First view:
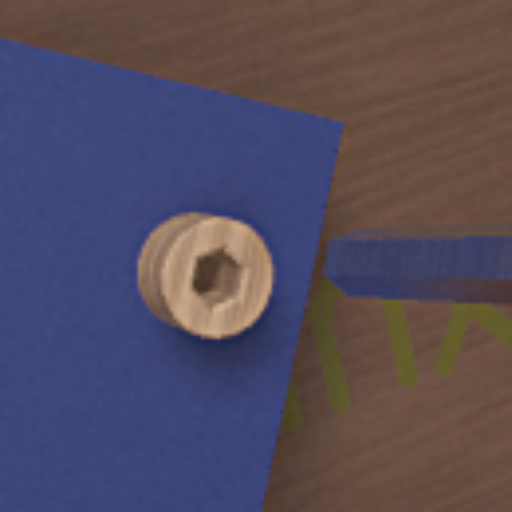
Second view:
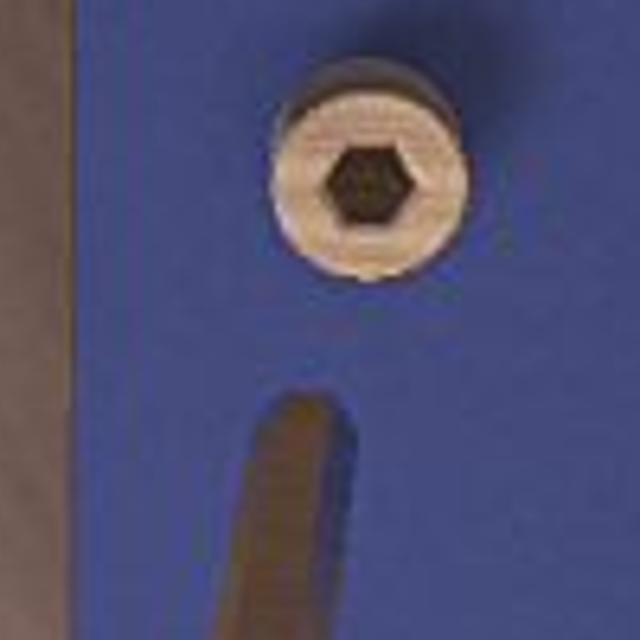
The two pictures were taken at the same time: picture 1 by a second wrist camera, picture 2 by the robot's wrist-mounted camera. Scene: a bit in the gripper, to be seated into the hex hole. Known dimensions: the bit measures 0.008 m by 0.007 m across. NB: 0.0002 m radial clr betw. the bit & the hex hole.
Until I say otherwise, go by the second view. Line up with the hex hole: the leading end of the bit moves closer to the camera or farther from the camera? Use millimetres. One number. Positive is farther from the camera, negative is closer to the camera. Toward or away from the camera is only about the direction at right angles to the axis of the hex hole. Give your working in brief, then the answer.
The second view: leading end at (305, 429), hex hole at (370, 186)
The first view: leading end at (351, 262), hex hole at (220, 278)
Let g be the gap along the axis, d the offset away from the second view's camera, and s the offset to the right in the second view
s ≈ -6.9 mm
In the second view it looks 17.0 mm out along the axis: 0.31 g + 0.95 d + 0.04 s = 17.0
In the first view it looks 14.3 mm out along the axis: 0.42 g - 0.89 d + 0.19 s = 14.3
Solving: g = 44.8 mm, d = 3.6 mm
=> -3.6
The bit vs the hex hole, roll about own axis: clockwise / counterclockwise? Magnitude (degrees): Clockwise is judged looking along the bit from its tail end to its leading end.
Counterclockwise, 1 deg
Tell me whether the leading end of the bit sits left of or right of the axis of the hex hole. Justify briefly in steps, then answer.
Leading end at (305, 429), hex hole at (370, 186)
Gap along the axis ≈ 44.8 mm
Pushed straight in, it lands at (296, 230)
Its miss has a component of 77.0 px left
Scale that way ≈ 11.21 px/mm
Offset = 77.0 / 11.21 = 6.9 mm
=> Left
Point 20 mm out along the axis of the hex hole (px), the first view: (280, 296)
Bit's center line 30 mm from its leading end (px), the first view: (484, 263)
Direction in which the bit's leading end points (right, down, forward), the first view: [-0.32, 0.00, 0.95]
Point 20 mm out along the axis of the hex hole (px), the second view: (380, 263)
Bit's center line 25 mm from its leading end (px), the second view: (277, 599)
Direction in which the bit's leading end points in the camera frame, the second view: [0.09, -0.51, 0.86]
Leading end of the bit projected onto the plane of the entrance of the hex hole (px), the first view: (202, 230)
